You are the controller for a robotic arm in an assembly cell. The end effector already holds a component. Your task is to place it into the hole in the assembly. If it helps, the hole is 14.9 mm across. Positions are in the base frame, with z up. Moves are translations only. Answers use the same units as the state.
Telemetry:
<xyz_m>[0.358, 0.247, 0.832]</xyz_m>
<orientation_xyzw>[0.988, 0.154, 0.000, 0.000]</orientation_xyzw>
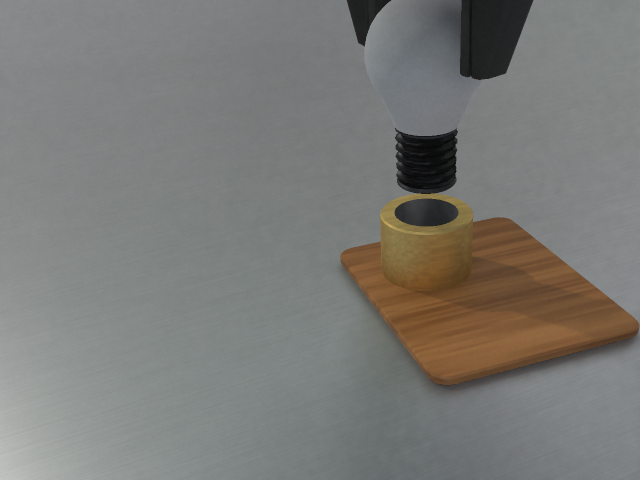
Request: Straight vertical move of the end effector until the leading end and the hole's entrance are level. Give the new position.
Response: [0.358, 0.247, 0.824]

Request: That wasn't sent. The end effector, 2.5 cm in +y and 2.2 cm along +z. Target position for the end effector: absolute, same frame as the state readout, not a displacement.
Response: [0.358, 0.272, 0.854]

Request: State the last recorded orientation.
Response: [0.988, 0.154, 0.000, 0.000]
